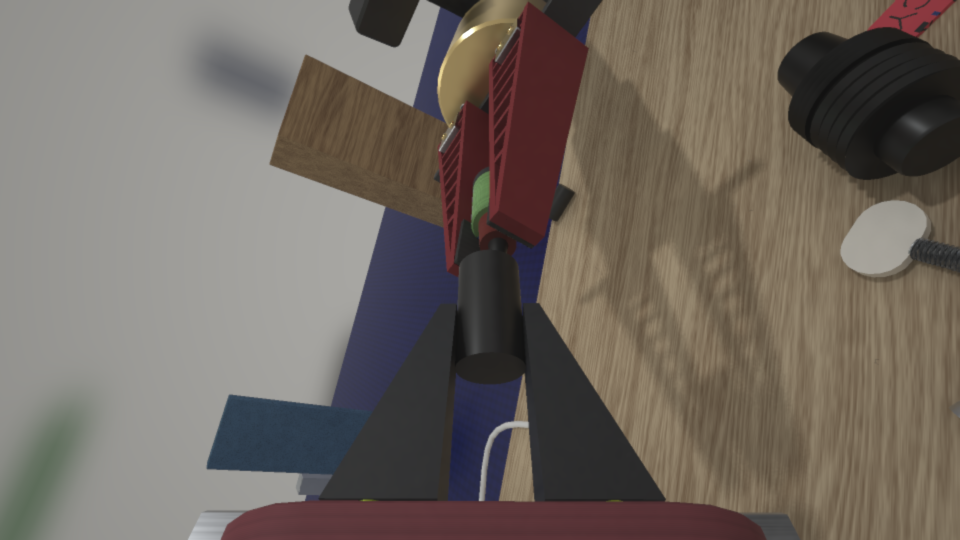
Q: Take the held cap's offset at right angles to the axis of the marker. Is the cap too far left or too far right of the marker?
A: left

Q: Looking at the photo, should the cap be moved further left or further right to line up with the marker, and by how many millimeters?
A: Further right, 3.0 mm

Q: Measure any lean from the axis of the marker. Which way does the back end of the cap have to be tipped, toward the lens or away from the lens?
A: Toward the lens

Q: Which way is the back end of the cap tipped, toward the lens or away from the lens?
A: Away from the lens
